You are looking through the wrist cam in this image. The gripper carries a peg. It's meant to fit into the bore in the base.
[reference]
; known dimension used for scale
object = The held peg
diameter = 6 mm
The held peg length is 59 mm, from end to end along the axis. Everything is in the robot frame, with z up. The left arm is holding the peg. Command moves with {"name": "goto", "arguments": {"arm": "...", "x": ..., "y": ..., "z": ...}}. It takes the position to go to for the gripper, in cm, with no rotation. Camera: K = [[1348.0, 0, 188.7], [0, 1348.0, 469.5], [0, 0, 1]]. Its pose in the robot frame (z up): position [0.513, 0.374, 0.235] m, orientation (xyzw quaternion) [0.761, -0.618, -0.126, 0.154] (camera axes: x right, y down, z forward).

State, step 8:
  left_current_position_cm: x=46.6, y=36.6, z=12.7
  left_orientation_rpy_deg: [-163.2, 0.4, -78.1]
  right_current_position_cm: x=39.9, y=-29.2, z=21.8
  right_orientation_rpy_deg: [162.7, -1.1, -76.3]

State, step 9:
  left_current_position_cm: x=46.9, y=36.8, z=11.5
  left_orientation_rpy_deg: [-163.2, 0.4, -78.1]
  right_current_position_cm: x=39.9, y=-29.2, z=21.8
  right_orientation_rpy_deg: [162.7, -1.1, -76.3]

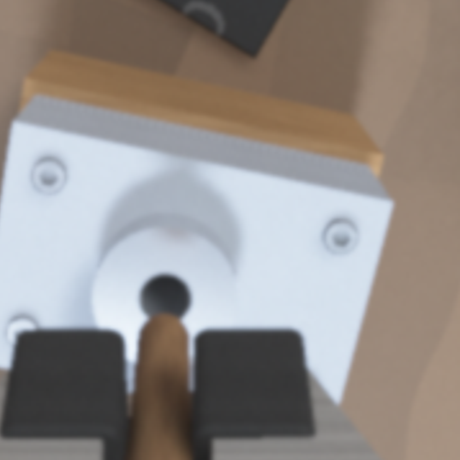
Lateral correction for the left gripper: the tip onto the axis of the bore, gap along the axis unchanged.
{"name": "goto", "arguments": {"arm": "left", "x": 46.9, "y": 36.8, "z": 11.5}}
